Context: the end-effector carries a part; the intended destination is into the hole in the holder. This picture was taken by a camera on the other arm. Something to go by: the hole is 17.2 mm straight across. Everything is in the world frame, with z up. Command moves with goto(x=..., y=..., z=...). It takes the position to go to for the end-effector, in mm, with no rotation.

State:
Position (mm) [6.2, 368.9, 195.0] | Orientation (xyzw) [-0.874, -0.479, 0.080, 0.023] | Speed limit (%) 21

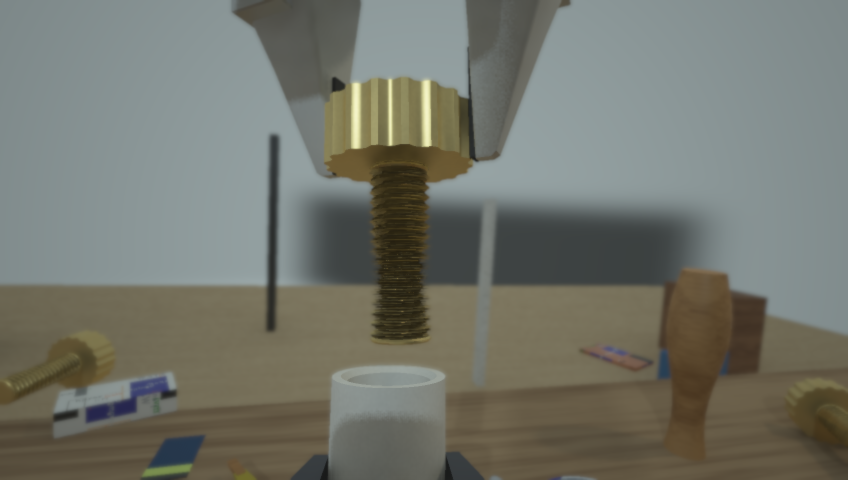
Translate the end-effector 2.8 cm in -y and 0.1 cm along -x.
goto(x=5.2, y=340.9, z=195.0)
